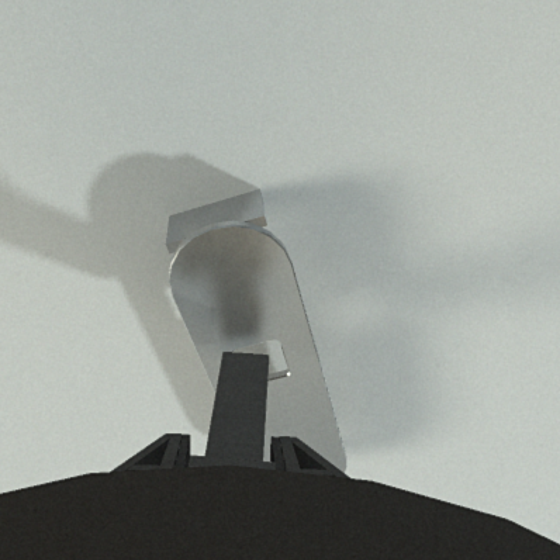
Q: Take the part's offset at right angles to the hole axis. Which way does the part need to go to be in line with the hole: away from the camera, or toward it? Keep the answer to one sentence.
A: It needs to go away from the camera.

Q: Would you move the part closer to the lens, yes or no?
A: No

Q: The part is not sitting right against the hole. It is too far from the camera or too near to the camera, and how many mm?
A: Too near to the camera, by 7.3 mm.

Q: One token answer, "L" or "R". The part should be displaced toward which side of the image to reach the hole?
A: R

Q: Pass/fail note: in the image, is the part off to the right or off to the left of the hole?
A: Off to the left

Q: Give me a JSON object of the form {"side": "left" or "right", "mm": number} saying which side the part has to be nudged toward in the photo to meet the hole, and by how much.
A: {"side": "right", "mm": 4.8}

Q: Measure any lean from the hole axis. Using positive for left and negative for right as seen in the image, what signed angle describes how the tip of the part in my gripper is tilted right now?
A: -7°

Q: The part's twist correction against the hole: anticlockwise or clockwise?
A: The twist correction is anticlockwise.

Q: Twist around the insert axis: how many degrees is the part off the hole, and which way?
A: 18°, clockwise

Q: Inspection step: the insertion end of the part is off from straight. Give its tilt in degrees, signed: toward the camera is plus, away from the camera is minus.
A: -3°

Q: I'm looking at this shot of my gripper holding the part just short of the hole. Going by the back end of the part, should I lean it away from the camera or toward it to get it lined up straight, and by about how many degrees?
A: Away from the camera, 3°
